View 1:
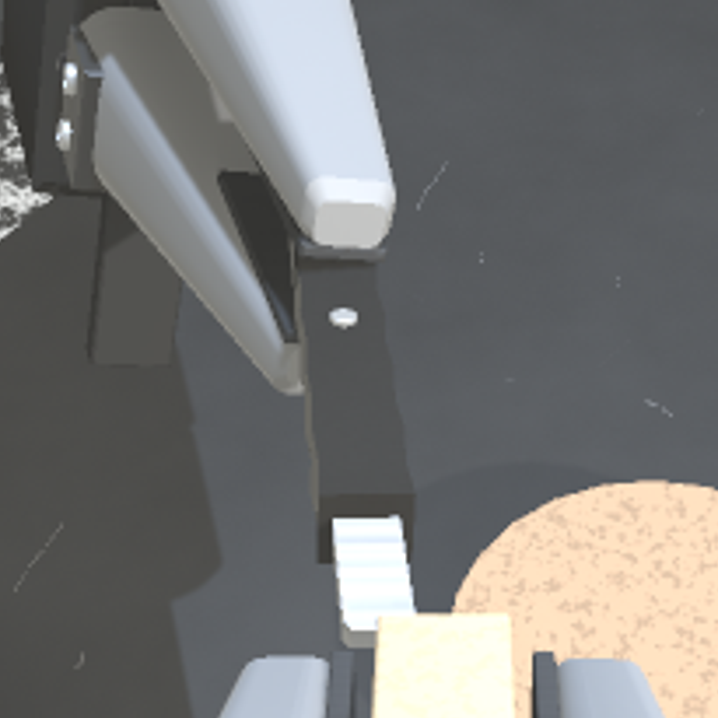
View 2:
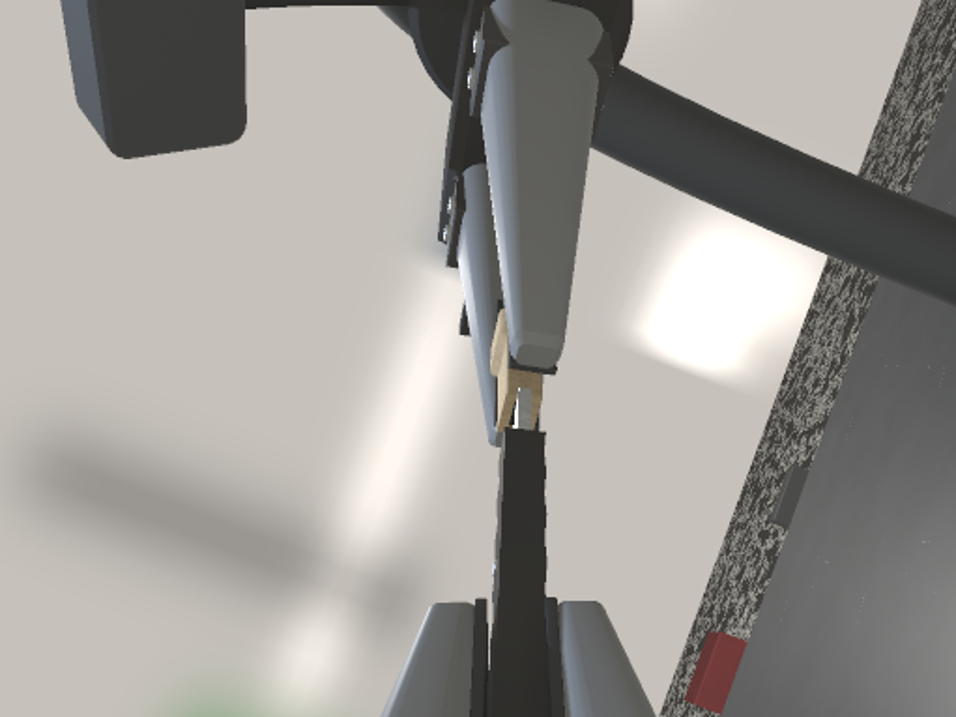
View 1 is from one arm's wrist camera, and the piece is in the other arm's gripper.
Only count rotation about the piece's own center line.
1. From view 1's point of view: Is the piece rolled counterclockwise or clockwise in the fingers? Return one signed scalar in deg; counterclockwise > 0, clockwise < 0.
9
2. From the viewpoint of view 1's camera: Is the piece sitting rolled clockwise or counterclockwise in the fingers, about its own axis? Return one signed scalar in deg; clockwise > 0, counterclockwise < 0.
-9
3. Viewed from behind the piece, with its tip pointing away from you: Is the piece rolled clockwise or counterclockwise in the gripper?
clockwise
